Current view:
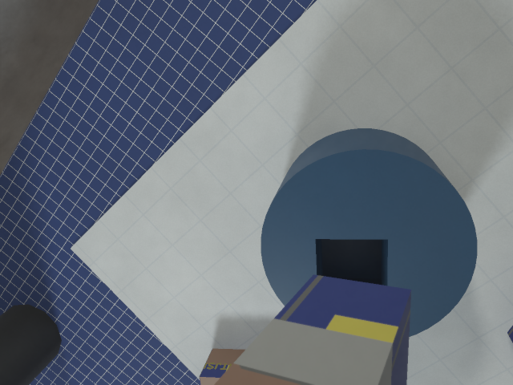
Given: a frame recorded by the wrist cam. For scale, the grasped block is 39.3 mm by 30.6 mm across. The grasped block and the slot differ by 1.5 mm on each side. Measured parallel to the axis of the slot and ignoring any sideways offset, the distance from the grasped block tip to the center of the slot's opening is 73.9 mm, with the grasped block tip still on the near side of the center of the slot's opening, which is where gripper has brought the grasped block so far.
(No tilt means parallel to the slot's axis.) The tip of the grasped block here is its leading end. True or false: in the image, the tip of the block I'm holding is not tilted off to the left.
True
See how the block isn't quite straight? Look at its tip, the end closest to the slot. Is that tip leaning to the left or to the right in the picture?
Right
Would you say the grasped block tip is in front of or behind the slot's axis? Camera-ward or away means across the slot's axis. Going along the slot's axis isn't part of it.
in front
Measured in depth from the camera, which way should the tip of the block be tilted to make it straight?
Toward the camera
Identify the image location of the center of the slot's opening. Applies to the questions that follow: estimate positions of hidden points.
(351, 279)
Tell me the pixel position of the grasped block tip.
(359, 337)
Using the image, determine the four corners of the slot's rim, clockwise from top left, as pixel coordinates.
(315, 239), (387, 239), (387, 319), (318, 316)
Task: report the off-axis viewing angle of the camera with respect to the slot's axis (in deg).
27°
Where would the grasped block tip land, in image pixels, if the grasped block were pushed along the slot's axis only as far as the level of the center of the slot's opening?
(355, 246)
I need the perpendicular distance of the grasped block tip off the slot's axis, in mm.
17.5 mm
